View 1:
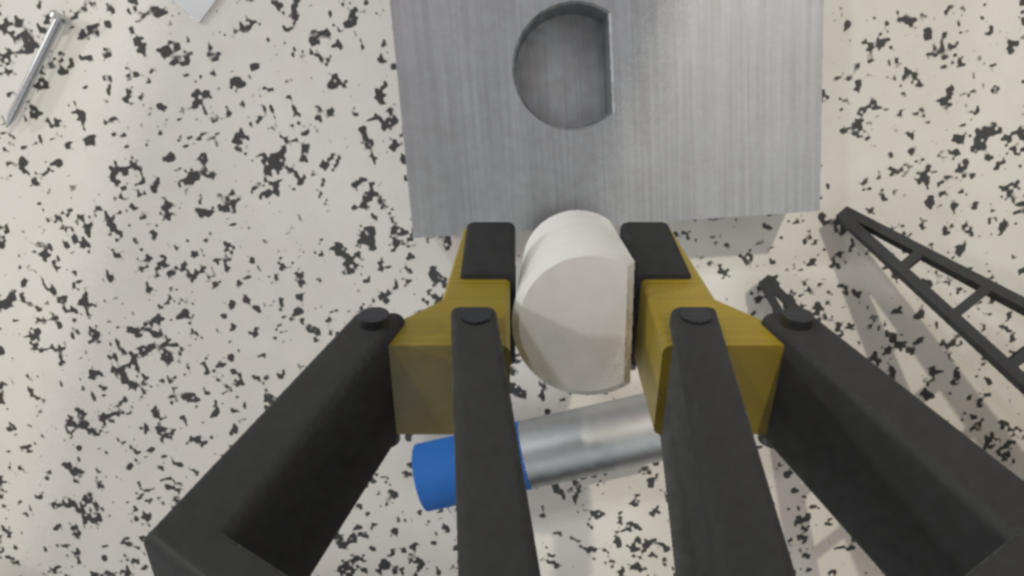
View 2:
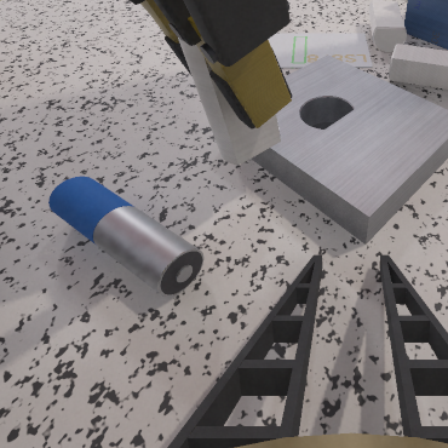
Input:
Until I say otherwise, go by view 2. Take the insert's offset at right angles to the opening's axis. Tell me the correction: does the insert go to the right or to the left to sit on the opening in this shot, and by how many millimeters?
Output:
To the right, 36 millimeters
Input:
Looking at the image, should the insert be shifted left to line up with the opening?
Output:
No
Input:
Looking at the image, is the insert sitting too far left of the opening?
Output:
Yes
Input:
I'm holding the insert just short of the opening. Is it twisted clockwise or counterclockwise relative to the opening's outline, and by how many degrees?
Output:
Clockwise, 4.0 degrees.
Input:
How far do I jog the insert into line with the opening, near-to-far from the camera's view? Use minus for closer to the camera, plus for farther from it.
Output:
+26 mm
